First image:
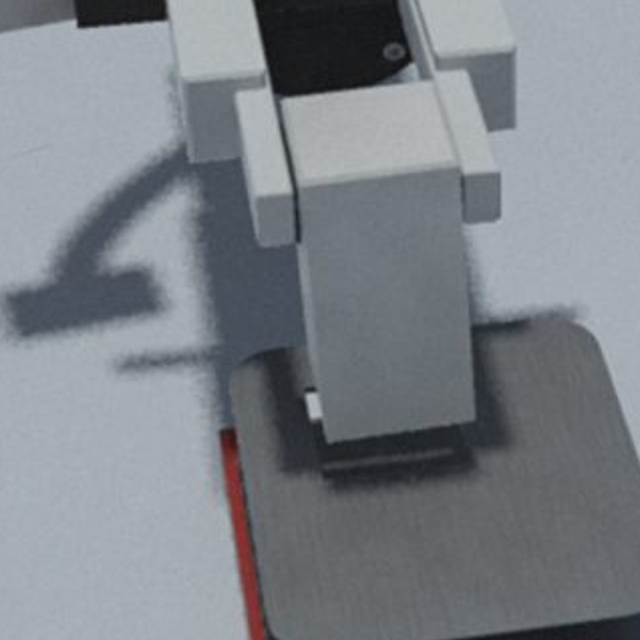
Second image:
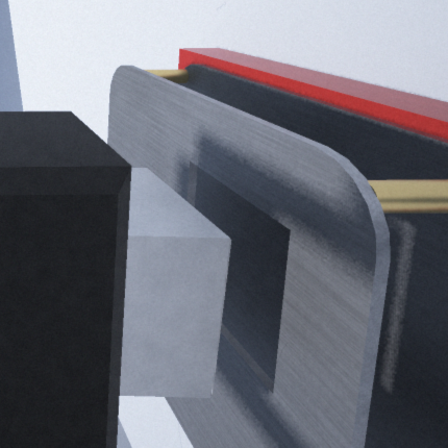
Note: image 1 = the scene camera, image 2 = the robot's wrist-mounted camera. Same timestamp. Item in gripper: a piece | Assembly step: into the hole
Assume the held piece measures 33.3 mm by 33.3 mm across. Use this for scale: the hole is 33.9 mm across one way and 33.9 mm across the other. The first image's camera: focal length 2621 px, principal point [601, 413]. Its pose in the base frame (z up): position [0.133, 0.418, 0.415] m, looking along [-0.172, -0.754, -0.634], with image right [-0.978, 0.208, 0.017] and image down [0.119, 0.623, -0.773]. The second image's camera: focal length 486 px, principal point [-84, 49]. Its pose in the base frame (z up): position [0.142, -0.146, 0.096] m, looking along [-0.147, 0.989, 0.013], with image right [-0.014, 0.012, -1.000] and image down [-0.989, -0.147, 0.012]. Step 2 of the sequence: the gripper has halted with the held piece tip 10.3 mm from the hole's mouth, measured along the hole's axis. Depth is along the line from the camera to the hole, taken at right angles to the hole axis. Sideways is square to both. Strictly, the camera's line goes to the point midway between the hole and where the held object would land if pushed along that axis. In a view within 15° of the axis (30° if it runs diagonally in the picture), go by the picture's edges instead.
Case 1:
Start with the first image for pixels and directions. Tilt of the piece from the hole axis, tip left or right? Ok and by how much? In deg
right, 2°
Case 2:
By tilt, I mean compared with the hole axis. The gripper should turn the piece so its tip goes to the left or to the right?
So the tip goes to the left.
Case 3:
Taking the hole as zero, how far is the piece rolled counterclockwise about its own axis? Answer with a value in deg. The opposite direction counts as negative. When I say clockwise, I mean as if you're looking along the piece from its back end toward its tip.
0
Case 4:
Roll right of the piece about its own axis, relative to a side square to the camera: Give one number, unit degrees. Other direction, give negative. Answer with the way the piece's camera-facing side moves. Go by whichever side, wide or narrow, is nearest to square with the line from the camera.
5
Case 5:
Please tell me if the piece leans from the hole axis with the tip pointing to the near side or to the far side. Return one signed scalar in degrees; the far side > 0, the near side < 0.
0
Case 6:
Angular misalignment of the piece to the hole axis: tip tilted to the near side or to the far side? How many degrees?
0°
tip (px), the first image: [390, 388]
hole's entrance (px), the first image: [386, 424]
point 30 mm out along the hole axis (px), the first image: [382, 320]
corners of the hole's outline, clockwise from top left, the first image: [304, 387], [447, 370], [471, 462], [322, 480]
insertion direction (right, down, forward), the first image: [-0.02, 0.77, 0.63]
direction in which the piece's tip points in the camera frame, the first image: [0.01, 0.77, 0.64]
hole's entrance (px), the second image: [225, 262]
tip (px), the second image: [179, 268]
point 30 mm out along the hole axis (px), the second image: [90, 263]
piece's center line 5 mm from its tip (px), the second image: [156, 267]
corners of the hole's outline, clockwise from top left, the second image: [189, 161], [290, 230], [273, 394], [180, 284]
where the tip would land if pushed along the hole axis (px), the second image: [225, 267]
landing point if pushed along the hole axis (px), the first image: [392, 423]
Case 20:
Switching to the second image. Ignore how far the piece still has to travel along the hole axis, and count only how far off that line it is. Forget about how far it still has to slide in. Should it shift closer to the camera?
Yes
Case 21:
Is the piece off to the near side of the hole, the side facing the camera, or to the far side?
far
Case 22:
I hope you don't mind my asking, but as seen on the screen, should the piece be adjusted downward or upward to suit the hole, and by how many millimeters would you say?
Upward, 1.1 mm
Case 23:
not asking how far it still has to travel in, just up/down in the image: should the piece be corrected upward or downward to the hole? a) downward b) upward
b
